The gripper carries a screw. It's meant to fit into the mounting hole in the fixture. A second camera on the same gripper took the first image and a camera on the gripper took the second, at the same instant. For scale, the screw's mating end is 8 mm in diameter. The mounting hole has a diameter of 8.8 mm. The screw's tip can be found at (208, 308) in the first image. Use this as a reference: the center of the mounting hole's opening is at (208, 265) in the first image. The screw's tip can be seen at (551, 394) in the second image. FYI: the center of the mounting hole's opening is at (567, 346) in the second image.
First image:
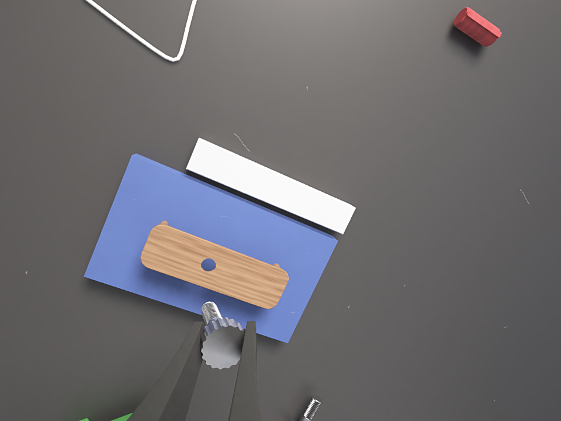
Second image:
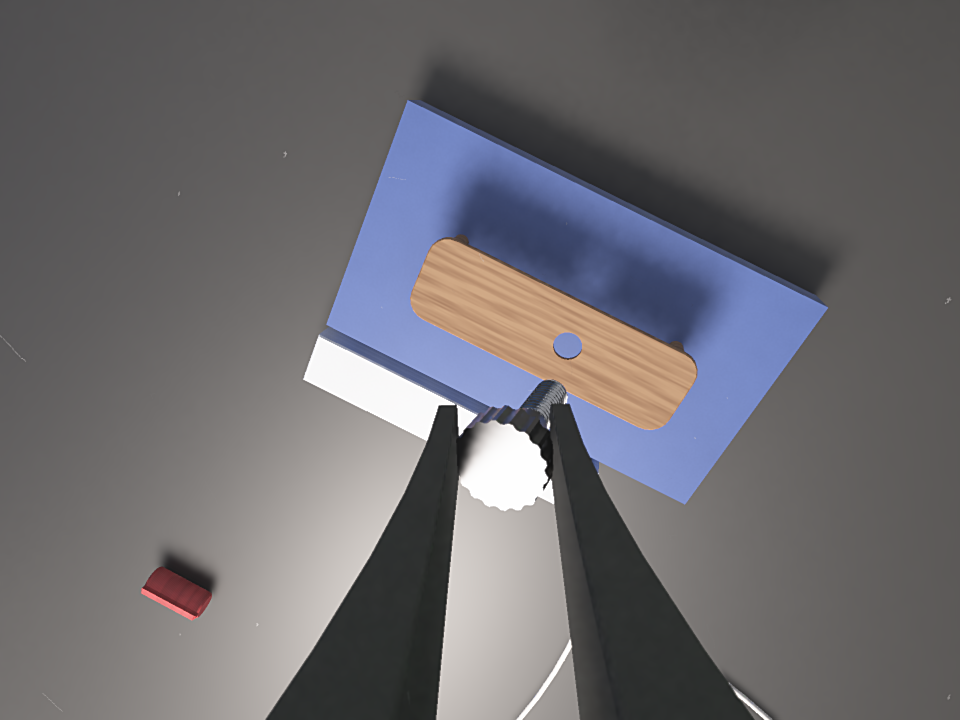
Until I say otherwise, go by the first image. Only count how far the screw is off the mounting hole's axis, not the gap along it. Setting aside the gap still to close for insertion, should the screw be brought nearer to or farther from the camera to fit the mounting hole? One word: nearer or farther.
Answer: nearer
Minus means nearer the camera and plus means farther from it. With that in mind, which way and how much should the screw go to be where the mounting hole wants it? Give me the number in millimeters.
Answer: -4.7 mm
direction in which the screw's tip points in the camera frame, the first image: [-0.36, -0.21, 0.91]
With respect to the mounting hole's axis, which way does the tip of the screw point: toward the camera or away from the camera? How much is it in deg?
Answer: 0.9° away
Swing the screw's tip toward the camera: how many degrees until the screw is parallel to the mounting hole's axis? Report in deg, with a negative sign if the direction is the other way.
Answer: +0.9
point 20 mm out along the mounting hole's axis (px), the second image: (561, 371)
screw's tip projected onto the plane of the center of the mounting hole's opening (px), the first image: (209, 272)
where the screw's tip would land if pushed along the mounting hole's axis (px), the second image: (566, 331)
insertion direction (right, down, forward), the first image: [-0.17, -0.22, 0.96]
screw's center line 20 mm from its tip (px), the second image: (524, 431)
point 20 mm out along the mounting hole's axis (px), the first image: (208, 278)
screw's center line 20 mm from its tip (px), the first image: (217, 329)
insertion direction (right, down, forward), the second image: [0.20, -0.36, 0.91]
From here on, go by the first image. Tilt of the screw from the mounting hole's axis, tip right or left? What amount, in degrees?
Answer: 10.9° left
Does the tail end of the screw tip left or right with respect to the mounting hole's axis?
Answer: right
